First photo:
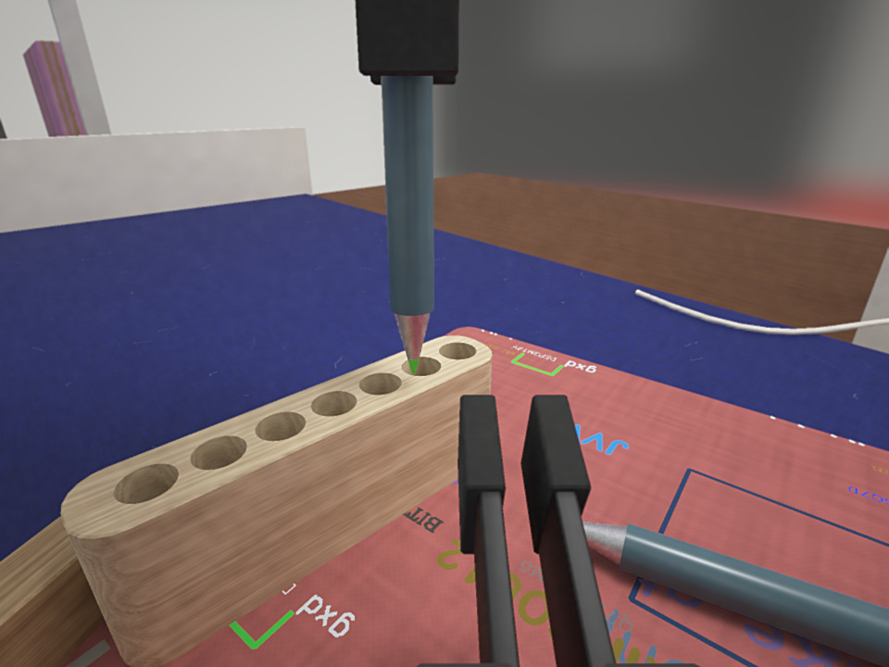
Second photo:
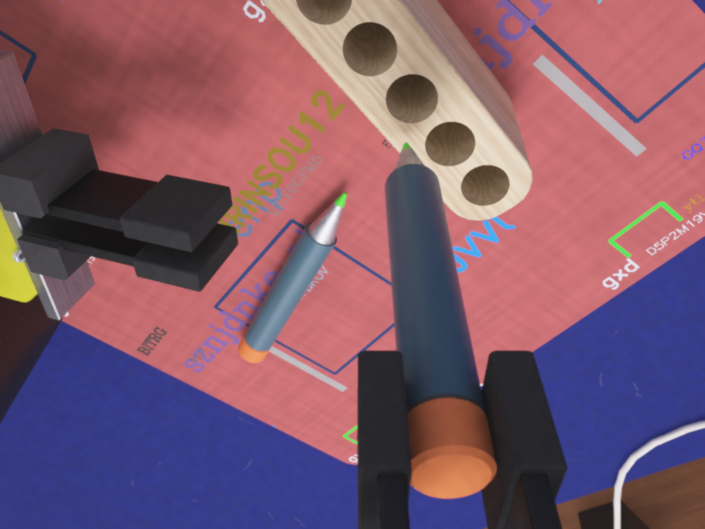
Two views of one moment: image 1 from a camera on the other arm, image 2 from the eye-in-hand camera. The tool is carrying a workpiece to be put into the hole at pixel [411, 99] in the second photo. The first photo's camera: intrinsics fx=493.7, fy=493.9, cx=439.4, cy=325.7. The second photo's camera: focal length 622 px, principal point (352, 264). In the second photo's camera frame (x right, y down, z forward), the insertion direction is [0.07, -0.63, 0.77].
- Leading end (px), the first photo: (413, 372)
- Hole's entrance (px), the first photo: (380, 383)
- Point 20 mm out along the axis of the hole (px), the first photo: (377, 334)
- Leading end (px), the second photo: (406, 144)
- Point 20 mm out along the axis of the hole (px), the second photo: (411, 130)
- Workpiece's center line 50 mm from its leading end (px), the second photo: (419, 244)
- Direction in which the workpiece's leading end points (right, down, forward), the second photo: [0.00, -0.64, 0.77]
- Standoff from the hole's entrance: 5.0 mm
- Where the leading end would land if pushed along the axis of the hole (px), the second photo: (406, 136)
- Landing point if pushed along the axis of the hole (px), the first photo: (414, 384)

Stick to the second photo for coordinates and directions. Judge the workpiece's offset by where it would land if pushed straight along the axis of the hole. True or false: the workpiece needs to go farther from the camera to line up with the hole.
False

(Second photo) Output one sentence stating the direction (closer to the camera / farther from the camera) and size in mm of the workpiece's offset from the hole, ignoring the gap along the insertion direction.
The workpiece is 12.4 mm farther from the camera.

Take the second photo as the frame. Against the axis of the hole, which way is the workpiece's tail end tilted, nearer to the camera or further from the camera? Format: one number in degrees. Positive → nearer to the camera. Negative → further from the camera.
0

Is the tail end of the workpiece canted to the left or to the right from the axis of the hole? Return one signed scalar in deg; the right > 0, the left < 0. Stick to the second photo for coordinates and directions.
4

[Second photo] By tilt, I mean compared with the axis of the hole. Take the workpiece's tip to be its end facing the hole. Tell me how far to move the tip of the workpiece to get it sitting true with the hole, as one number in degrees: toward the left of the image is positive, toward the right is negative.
-4°

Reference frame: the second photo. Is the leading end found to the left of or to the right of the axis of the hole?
Left

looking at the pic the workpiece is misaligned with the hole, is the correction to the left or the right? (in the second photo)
to the right

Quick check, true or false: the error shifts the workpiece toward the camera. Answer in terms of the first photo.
True
